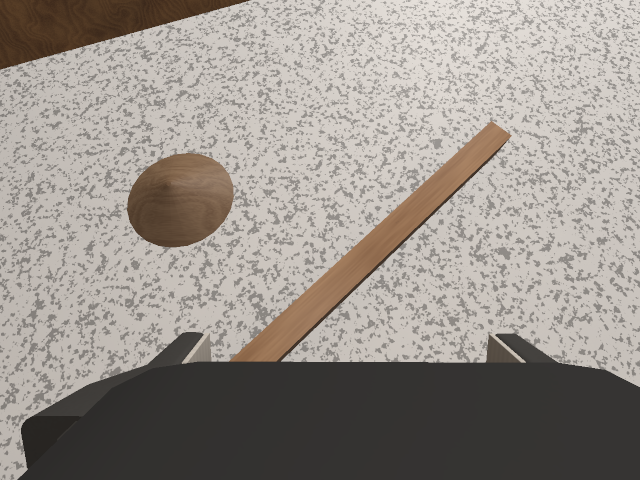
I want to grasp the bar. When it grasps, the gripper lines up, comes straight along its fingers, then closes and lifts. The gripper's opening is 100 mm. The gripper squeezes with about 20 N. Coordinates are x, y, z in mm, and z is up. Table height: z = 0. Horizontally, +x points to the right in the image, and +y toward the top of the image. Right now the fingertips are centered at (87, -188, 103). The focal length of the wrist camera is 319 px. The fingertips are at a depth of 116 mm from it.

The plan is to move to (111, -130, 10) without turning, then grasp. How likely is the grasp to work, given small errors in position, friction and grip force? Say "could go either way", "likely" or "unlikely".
likely
